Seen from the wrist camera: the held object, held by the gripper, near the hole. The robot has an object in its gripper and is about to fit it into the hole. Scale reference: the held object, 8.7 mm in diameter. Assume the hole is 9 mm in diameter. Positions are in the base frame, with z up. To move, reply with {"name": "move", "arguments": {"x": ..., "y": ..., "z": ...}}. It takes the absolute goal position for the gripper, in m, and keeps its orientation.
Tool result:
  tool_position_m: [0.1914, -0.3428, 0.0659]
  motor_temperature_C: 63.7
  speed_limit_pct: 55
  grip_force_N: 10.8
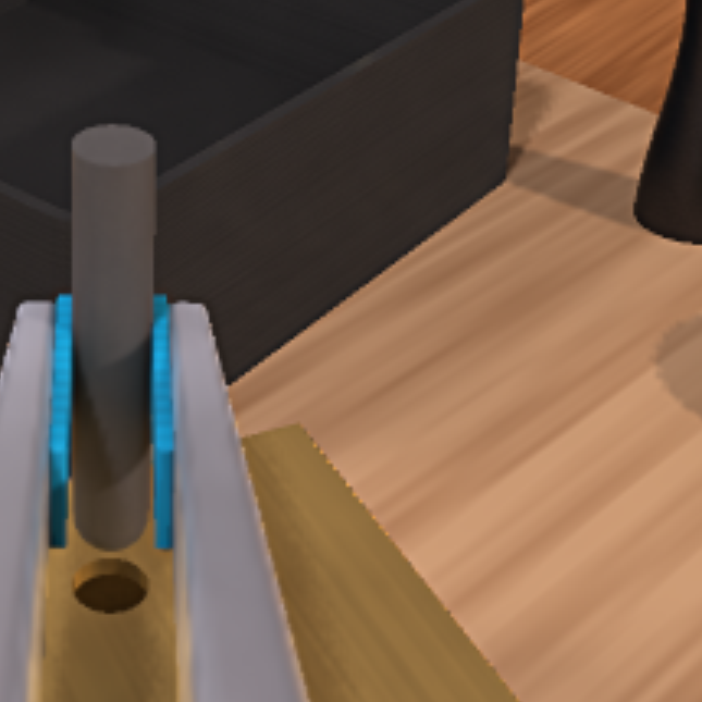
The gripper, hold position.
{"name": "move", "arguments": {"x": 0.1914, "y": -0.3428, "z": 0.0659}}
